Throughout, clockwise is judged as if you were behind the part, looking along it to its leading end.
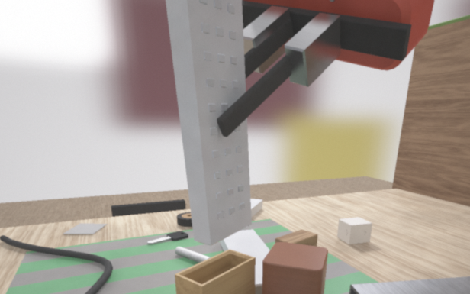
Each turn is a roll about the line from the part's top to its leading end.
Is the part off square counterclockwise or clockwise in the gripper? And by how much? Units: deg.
5.3 degrees counterclockwise

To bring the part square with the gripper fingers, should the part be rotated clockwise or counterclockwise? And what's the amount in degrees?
5.3 degrees clockwise
